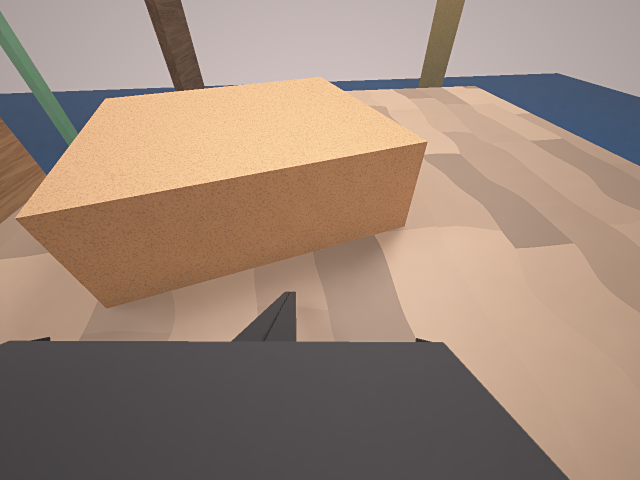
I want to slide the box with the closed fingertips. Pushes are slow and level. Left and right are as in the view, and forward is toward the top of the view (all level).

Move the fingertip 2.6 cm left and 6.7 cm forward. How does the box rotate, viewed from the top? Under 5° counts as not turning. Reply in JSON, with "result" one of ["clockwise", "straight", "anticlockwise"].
{"result": "straight"}
